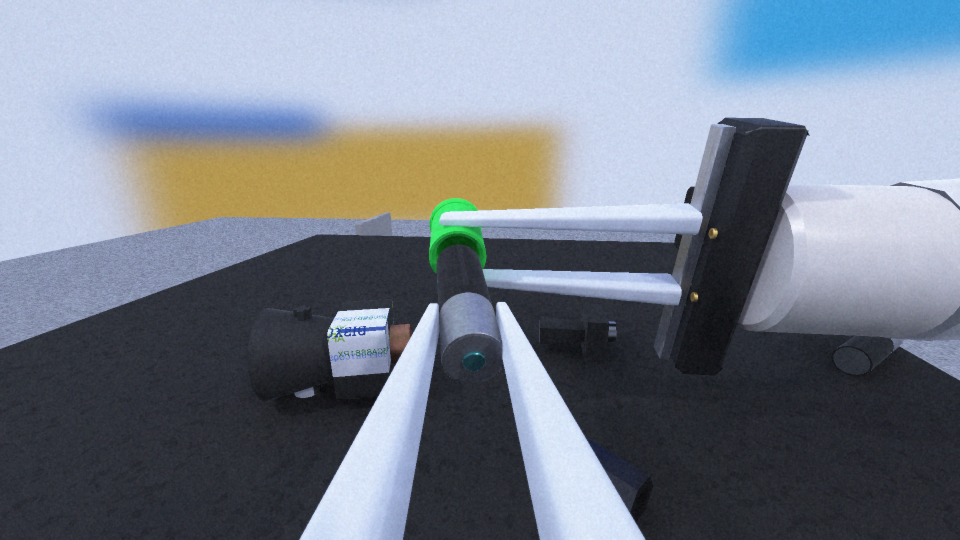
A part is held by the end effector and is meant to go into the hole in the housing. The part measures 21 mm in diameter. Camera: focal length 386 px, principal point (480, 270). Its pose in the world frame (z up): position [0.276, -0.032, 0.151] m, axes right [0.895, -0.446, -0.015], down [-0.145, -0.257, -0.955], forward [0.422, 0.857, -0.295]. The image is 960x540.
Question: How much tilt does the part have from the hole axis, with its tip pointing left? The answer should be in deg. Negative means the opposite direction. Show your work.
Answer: Tip at (458, 264)
50 mm back along its center line: (468, 324)
If it were straight, that would be at (461, 324)
The difference has a component of 6.2 px right
At about 2.73 px/mm, that's 6.2 / 2.73 = 2.3 mm
Its tail end leans asin(2.3 / 50) = 3° that way, so its tip points left
Answer: +3
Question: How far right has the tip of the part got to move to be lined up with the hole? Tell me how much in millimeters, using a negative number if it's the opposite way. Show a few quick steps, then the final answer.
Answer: Tip at (458, 264), hole at (457, 257)
Gap along the axis ≈ 8.1 mm
Pushed straight in, it lands at (457, 257)
Its miss has a component of 0.1 px right
Scale that way ≈ 2.0 px/mm
Offset = 0.1 / 2.0 = 0.0 mm
Answer: 0.0
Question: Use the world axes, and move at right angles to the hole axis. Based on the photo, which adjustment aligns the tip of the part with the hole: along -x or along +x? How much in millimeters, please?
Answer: 0.0 mm
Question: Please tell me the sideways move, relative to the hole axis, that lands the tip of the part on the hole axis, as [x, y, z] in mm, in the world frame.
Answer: [0.0, 0.1, -0.3]
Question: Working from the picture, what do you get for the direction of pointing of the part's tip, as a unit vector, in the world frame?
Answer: [0.33, 0.93, 0.17]
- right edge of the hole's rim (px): (479, 256)
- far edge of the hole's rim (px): (459, 277)
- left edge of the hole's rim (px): (435, 258)
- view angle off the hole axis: 25°
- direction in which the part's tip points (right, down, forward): [-0.12, -0.45, 0.88]
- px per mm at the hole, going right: 2.0
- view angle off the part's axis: 26°
